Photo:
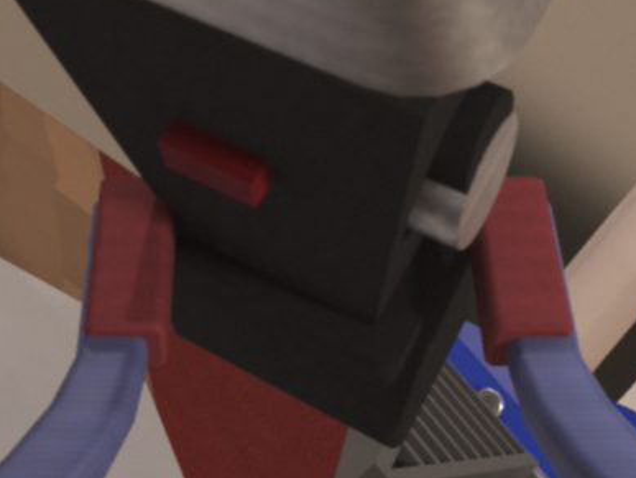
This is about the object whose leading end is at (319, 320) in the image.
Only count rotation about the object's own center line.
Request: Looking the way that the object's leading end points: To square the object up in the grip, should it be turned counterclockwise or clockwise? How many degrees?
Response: Counterclockwise, 31°
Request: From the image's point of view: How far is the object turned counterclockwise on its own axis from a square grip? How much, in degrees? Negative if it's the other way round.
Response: -31
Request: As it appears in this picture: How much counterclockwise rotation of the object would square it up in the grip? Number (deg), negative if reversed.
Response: 31
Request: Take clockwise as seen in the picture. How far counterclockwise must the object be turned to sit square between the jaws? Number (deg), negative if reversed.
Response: 31
